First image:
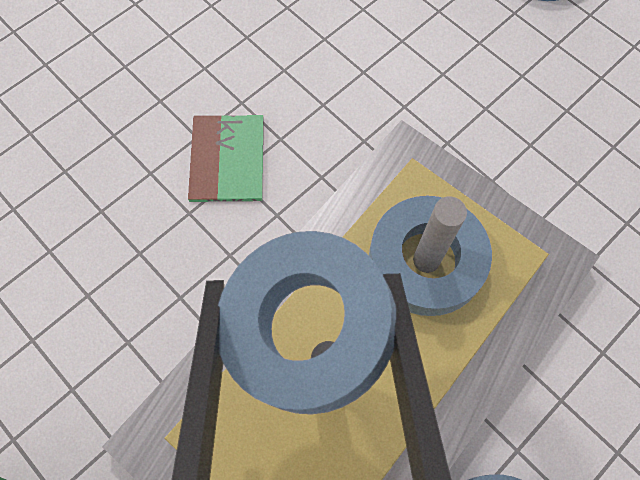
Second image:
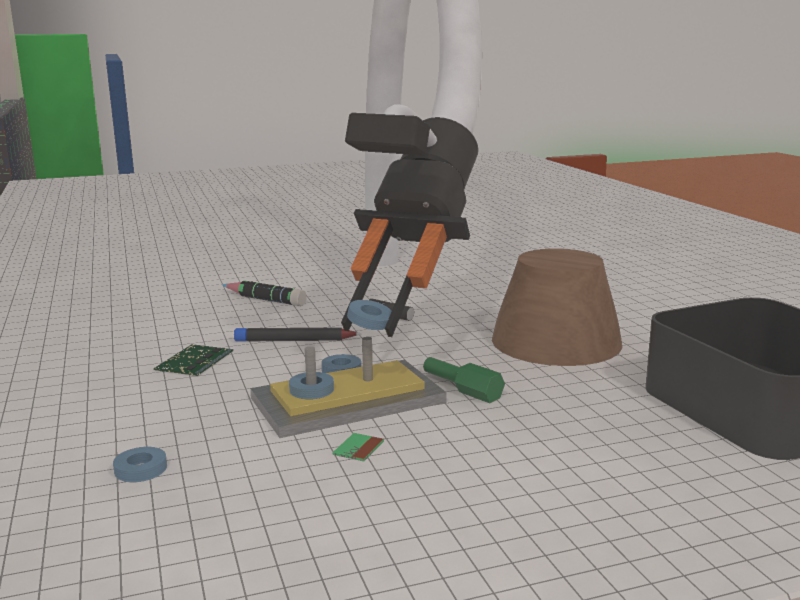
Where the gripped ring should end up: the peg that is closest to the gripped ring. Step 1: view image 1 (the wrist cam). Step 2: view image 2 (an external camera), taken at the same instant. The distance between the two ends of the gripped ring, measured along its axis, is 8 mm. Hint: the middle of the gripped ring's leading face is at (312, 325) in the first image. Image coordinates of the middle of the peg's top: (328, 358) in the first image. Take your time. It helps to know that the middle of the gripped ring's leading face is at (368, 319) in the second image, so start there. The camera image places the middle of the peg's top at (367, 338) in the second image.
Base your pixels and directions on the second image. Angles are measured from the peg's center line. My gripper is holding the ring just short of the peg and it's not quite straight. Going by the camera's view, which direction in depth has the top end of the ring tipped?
Toward the camera
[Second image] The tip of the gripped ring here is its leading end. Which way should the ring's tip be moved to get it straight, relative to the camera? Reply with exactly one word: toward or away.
toward
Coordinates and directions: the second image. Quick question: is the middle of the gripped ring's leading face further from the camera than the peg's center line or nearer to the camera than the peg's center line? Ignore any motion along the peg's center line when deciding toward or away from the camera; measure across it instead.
nearer
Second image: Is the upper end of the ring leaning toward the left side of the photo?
No
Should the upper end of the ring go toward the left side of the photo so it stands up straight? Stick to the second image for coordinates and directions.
Yes
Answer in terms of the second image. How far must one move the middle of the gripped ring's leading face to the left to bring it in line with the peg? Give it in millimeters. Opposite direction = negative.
1.8
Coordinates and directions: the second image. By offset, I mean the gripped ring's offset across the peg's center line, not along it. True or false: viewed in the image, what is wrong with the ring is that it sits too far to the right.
True
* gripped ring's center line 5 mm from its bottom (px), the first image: (305, 319)
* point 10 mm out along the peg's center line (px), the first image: (329, 348)
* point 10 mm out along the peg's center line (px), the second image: (366, 326)
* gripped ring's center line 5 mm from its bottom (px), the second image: (370, 313)
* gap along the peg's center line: 17.0 mm
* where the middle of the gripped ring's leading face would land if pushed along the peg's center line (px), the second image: (369, 340)
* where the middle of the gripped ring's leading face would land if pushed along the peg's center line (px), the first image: (311, 344)
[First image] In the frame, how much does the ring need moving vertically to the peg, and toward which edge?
3.0 mm, toward the bottom edge
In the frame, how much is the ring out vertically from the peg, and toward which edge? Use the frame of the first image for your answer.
3.0 mm, toward the top edge
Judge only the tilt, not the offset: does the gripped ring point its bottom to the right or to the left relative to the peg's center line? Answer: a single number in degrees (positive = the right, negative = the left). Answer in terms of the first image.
15
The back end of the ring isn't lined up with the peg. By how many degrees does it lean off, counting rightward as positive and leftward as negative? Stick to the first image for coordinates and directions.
-15°
